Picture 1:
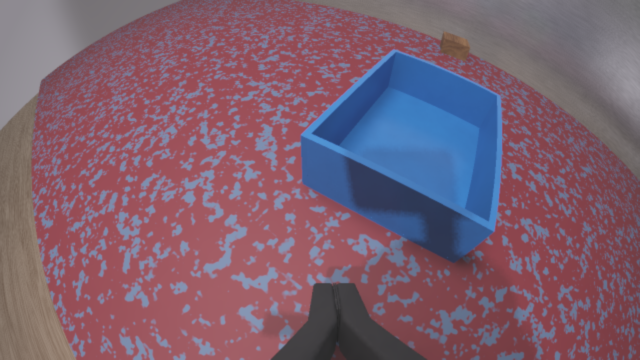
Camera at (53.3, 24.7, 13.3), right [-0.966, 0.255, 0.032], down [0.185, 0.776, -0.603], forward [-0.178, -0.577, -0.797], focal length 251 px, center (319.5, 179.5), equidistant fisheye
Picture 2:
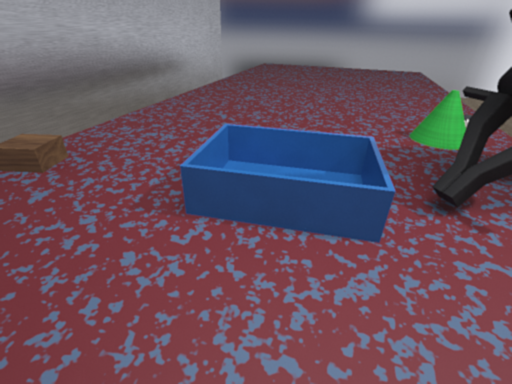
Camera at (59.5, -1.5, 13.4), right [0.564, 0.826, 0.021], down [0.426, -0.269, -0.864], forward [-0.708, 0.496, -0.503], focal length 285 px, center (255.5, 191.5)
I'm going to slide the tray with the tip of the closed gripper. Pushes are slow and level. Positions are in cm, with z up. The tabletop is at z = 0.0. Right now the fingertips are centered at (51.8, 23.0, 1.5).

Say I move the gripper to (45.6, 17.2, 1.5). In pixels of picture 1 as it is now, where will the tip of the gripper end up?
(402, 177)

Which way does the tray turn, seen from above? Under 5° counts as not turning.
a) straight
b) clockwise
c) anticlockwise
a

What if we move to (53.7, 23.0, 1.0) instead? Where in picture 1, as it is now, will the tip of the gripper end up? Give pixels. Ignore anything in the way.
(295, 310)
